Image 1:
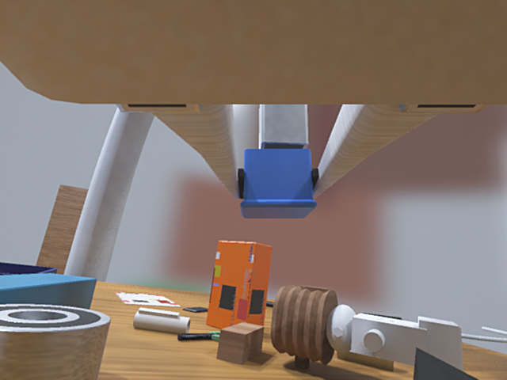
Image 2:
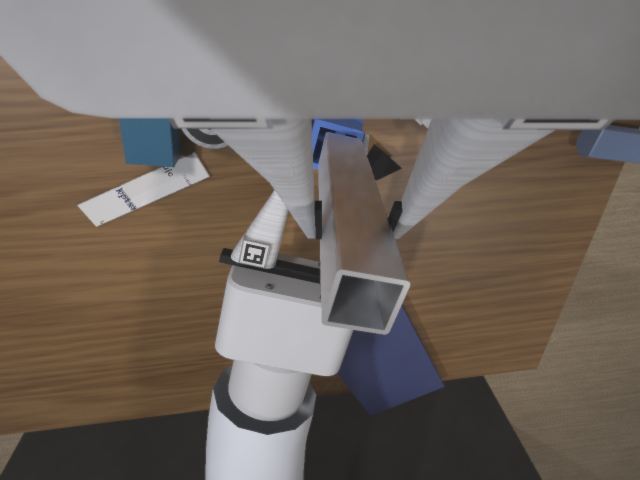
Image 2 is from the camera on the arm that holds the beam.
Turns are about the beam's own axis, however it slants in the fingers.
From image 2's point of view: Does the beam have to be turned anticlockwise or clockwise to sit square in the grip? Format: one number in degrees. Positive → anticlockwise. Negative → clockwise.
13
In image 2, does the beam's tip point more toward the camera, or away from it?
Away
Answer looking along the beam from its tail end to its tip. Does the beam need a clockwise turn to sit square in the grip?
No
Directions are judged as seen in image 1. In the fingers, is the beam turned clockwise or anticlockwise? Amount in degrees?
Anticlockwise, 13 degrees
